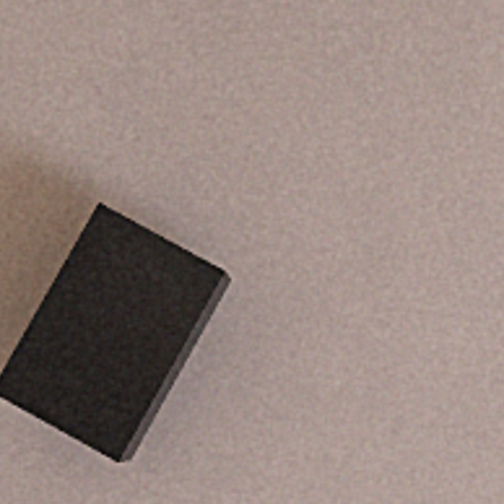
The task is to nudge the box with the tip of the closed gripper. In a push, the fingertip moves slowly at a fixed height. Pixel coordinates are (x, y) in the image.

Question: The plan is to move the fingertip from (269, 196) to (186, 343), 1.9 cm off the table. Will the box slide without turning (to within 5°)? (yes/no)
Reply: no
